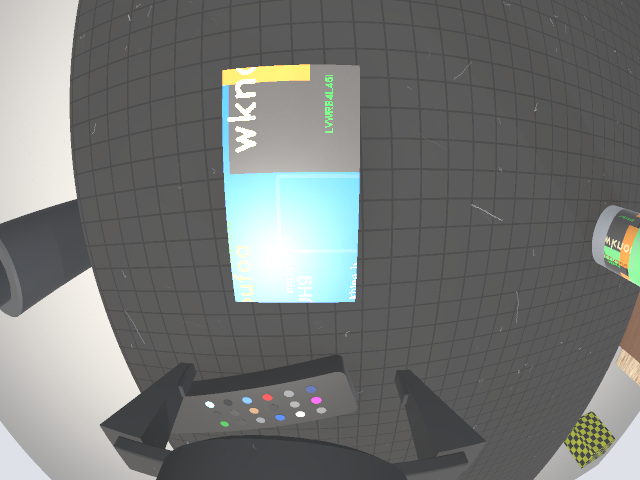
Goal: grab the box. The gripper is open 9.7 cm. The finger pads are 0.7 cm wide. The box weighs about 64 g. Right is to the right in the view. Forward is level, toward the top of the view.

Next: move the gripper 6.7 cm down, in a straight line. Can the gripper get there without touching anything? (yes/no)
no

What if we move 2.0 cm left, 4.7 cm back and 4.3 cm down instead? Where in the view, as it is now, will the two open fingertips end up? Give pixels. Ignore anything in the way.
(203, 375) and (342, 383)

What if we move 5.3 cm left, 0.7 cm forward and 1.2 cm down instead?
(119, 333) and (285, 351)
